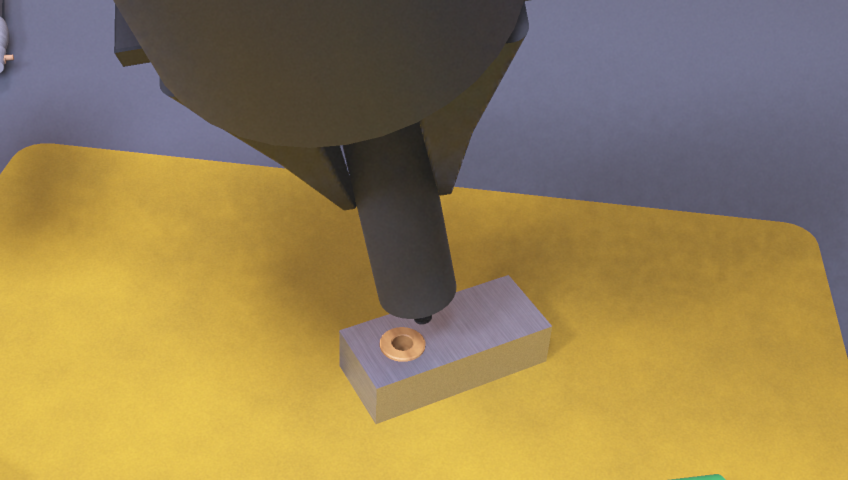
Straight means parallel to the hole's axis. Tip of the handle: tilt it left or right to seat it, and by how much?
Left by 11°
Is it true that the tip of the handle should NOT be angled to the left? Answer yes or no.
no
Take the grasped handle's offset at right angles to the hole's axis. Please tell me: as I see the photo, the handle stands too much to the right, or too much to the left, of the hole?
Too much to the right
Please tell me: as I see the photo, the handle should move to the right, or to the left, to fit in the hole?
To the left
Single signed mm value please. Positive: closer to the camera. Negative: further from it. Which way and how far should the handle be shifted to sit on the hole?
0.7
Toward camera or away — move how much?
0.7 mm toward the camera.
